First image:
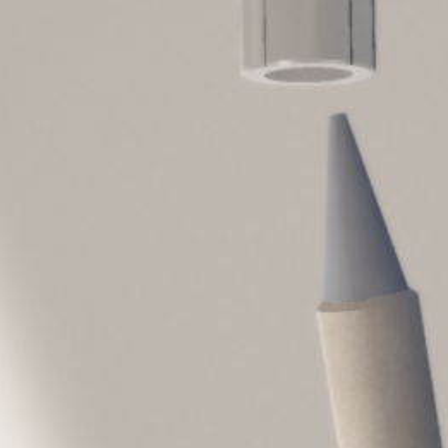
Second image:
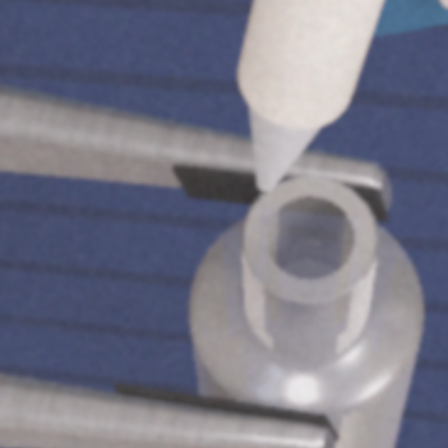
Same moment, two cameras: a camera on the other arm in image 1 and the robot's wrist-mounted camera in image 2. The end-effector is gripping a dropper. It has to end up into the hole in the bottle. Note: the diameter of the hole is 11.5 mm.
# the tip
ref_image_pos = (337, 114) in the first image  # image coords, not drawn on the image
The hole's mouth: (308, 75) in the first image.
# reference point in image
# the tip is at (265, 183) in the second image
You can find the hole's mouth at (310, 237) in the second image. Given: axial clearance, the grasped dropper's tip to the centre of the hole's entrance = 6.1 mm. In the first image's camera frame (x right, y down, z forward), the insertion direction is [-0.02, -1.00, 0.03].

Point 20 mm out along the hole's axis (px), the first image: (311, 227)
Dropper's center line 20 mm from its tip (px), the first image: (362, 270)
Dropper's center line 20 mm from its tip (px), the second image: (290, 97)
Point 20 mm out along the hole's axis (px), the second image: (313, 174)
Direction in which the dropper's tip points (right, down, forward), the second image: [-0.16, 0.39, 0.91]
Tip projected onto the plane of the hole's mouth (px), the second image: (266, 202)
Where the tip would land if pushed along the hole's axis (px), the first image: (336, 65)

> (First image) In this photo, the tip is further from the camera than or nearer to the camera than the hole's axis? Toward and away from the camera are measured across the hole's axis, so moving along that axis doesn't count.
Nearer

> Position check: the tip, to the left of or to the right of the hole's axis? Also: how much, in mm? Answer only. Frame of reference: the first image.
3.6 mm right

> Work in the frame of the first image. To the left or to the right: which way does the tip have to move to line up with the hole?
Left

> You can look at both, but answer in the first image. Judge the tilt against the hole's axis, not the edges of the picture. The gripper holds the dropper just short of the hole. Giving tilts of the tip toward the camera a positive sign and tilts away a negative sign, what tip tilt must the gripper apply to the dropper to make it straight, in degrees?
-7°

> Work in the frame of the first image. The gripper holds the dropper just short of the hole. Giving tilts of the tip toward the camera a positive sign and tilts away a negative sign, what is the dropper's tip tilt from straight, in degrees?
+7°

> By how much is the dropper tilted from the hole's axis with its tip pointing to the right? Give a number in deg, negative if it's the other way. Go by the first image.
-8

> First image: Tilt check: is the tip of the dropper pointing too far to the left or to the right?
left
